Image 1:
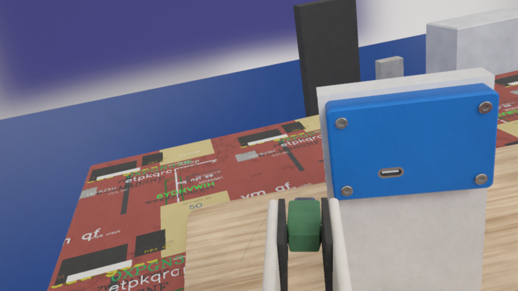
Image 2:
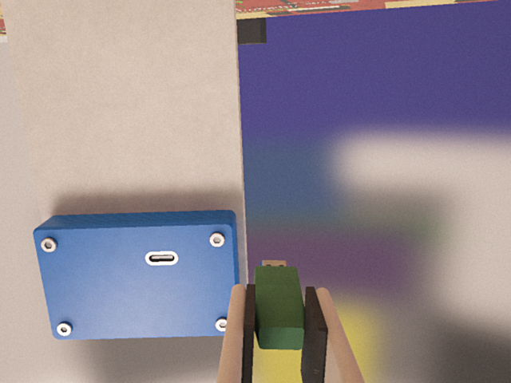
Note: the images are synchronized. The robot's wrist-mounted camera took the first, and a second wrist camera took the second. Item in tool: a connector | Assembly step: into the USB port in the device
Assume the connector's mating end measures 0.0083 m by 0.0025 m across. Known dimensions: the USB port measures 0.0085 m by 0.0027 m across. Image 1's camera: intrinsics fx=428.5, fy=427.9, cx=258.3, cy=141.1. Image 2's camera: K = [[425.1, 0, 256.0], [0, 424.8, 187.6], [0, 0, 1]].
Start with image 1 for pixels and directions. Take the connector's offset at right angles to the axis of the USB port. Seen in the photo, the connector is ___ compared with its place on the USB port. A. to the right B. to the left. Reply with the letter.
B

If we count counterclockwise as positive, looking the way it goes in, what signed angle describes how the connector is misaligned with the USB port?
-4.4°

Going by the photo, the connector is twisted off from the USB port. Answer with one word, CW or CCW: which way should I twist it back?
CCW

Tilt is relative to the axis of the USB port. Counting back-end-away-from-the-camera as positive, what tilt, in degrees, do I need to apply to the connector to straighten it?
5.0 degrees
